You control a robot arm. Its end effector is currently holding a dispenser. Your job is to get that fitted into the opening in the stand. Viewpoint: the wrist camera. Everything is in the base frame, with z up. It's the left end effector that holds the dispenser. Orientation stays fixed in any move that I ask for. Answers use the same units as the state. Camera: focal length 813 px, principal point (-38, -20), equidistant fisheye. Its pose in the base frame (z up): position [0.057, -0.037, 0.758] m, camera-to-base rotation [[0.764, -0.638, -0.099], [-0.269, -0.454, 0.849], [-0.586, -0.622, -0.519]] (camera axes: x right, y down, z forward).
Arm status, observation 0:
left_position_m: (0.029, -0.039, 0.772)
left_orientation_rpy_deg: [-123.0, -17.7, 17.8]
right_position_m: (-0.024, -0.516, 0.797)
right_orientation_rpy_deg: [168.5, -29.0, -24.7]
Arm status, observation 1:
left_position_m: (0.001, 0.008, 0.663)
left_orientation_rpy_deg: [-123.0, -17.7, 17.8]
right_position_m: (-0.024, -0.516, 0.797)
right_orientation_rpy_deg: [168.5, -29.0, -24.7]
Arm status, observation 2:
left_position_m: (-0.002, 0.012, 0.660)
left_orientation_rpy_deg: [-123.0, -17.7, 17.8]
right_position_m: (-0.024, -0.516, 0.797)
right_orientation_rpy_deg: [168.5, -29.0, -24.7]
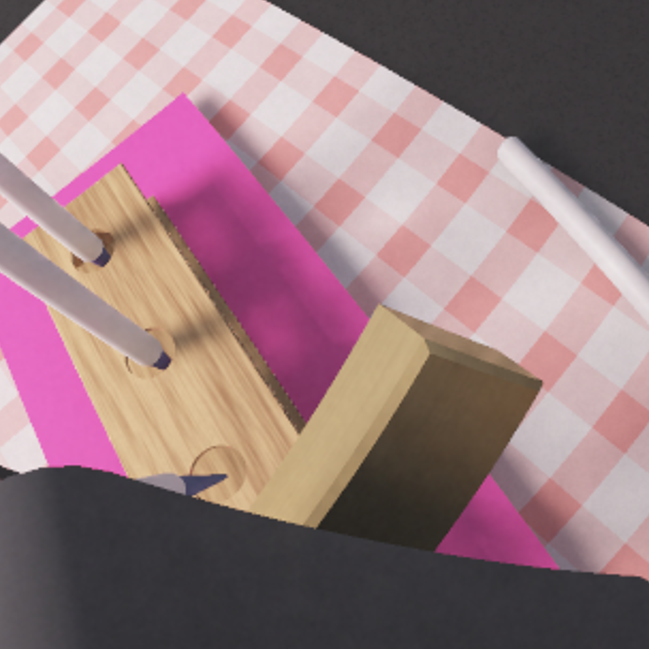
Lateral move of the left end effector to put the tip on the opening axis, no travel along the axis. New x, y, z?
(-0.005, 0.016, 0.660)
